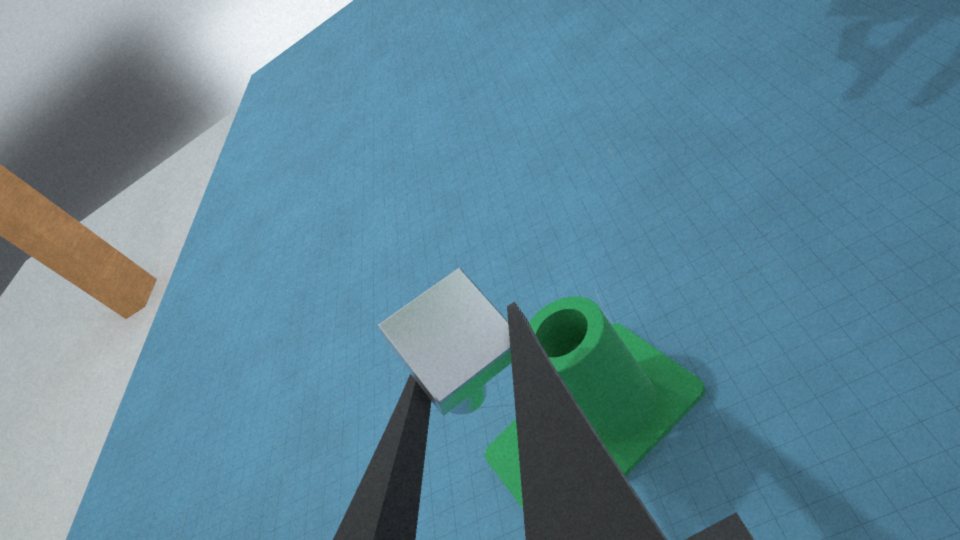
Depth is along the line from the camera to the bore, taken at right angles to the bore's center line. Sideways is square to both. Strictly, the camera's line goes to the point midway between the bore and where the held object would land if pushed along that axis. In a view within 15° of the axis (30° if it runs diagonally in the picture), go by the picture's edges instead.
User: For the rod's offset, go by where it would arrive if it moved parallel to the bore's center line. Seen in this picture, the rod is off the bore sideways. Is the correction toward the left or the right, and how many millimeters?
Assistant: Toward the right, 40.9 mm

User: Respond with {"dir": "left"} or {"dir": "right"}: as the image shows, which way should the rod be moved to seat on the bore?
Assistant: {"dir": "right"}

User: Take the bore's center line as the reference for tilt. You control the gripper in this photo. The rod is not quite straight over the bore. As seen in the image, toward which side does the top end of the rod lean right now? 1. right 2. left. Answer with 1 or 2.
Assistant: 1

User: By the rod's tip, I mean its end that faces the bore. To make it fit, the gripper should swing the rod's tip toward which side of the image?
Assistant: Right

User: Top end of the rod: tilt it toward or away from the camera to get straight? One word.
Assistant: away
